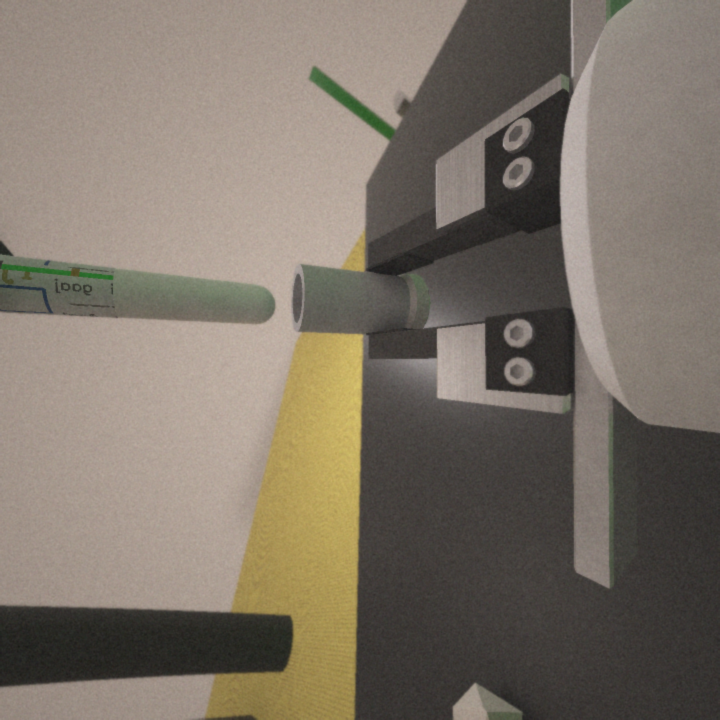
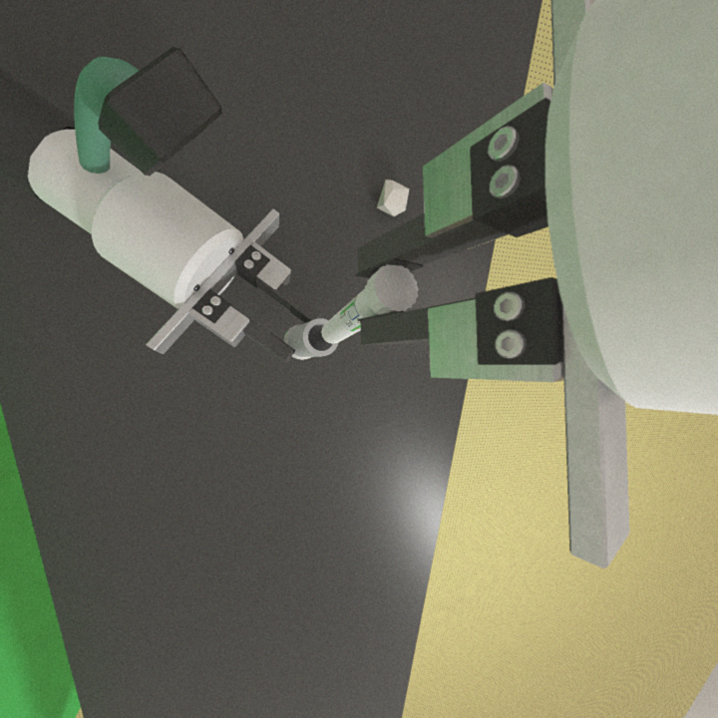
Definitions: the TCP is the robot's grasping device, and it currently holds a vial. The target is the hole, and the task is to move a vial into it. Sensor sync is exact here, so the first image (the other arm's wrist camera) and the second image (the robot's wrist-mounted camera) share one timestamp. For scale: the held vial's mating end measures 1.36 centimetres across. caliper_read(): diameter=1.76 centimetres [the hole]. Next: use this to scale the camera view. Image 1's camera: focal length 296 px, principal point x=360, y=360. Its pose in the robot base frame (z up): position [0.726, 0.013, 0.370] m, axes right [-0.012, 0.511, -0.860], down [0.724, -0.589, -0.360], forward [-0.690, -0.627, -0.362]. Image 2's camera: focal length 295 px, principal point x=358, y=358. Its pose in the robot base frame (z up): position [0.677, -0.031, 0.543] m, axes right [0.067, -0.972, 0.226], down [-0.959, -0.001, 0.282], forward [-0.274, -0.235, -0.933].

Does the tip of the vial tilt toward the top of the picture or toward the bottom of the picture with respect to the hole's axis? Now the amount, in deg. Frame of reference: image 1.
1 degree down
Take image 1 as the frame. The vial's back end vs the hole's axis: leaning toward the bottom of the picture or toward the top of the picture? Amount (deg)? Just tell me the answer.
1 degree up
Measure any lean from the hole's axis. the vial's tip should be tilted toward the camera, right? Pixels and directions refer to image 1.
yes
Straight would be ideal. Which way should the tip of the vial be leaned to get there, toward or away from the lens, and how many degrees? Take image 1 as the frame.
Toward the lens, 8°
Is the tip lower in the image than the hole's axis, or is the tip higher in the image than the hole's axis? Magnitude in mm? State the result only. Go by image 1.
3.2 mm lower
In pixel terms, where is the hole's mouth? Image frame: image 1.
x=297, y=298
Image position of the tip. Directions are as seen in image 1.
x=274, y=306
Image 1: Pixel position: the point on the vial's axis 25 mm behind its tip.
x=193, y=299
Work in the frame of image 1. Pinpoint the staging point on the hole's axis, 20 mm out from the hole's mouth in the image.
x=236, y=293
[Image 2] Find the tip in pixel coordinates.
x=330, y=334
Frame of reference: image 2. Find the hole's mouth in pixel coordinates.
x=321, y=337
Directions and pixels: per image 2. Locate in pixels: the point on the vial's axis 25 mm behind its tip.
x=342, y=325
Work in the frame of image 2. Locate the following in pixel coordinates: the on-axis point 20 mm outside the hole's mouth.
x=333, y=334
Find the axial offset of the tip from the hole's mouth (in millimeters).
7.6
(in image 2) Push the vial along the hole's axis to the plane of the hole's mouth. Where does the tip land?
x=325, y=335
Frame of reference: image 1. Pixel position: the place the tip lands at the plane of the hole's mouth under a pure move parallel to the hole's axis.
x=296, y=307
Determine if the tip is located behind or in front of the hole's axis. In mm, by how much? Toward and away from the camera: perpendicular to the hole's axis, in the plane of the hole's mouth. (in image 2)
3.3 mm behind
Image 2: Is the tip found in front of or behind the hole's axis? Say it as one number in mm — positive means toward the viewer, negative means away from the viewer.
-3.3
